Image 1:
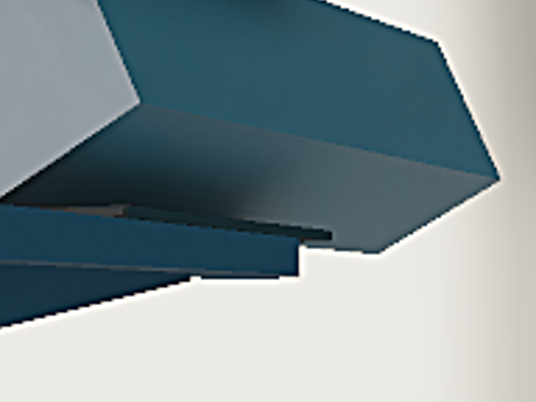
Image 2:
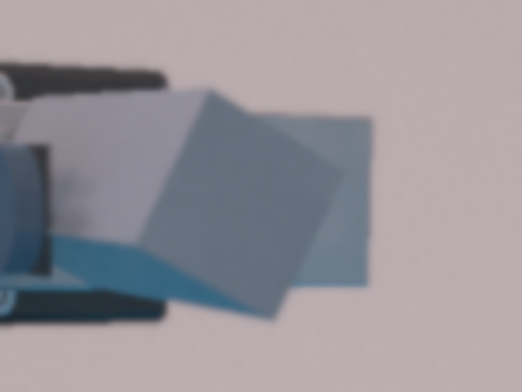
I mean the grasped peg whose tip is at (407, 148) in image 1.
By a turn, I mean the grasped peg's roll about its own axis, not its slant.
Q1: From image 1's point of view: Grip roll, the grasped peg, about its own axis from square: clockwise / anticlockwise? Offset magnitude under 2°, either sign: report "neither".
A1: anticlockwise
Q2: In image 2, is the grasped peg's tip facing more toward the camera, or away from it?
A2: toward
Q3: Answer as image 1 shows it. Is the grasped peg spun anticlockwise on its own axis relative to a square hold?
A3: yes
